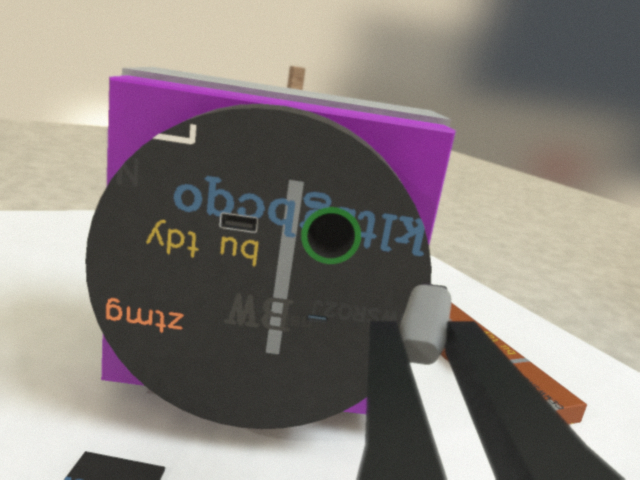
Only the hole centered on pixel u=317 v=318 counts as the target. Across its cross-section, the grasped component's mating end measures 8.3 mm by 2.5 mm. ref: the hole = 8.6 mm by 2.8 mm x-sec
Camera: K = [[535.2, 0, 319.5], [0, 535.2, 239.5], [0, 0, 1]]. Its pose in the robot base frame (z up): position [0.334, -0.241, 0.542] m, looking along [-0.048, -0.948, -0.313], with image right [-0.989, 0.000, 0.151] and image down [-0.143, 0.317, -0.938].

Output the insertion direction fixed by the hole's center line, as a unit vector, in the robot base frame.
[0.00, -1.00, 0.00]
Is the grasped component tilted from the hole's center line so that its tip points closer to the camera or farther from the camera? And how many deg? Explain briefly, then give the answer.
If it were straight, the grasped component would be seen about 26° from end-on
It's seen about 21° from end-on
Its rear end leans 26 - 21 = 5° closer to the camera, so its tip points farther from the camera
Final answer: 5° farther
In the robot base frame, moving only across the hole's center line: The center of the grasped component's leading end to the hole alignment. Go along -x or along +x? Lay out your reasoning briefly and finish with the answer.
Move right ≈ -39.6 mm, along [-0.94, 0.00, 0.35]
Move farther from the camera ≈ 19.8 mm, along [-0.35, 0.00, -0.94]
x: -39.6 × -0.94 + 19.8 × -0.35 = 30.3 mm
Final answer: +x
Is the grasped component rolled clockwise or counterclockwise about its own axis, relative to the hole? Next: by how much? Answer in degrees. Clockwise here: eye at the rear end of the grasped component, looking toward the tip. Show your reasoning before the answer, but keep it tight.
Across its tip, its midline runs from (419, 286) to (447, 289)
Matched to the hole, that would run from (419, 284) to (447, 291)
So it's rolled about 9° counterclockwise
Final answer: 9° counterclockwise
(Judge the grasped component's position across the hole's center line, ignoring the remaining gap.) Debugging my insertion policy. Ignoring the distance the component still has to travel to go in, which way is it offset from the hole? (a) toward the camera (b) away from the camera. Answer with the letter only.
a
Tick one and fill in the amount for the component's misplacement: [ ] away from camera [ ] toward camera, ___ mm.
Toward camera, 19.8 mm
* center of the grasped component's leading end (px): (433, 287)
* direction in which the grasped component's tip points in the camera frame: [0.28, -0.27, 0.92]
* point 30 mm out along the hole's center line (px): (316, 361)
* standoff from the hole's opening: 34.5 mm
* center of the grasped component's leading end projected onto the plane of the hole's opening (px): (414, 249)
